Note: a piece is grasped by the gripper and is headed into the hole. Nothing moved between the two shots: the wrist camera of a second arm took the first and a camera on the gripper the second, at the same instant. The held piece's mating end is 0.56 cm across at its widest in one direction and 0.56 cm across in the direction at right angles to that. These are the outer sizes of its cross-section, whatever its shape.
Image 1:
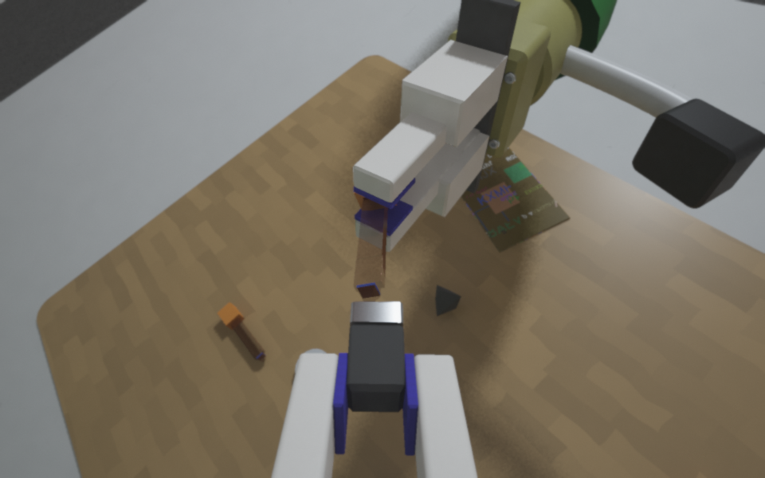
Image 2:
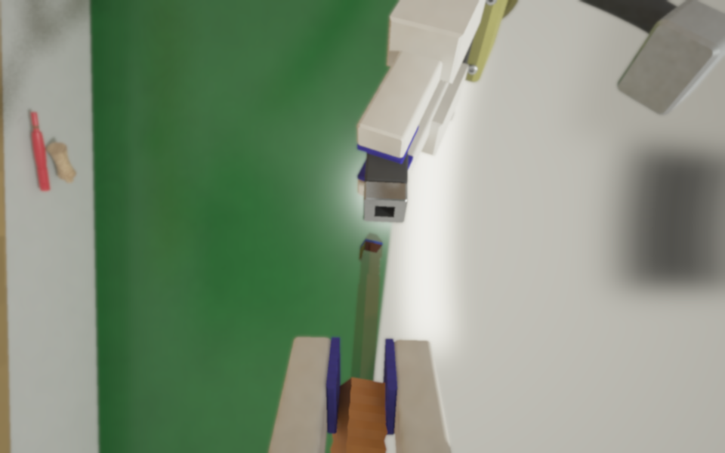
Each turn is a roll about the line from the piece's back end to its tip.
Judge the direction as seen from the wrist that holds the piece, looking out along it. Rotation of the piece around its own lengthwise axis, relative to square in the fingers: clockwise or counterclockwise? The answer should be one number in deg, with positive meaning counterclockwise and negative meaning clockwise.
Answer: -18
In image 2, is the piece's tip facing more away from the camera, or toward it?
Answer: away
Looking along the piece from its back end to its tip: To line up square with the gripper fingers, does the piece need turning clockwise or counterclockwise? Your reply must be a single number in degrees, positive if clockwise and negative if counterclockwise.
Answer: -18
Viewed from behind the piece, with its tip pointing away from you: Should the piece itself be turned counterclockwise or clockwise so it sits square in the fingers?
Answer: counterclockwise
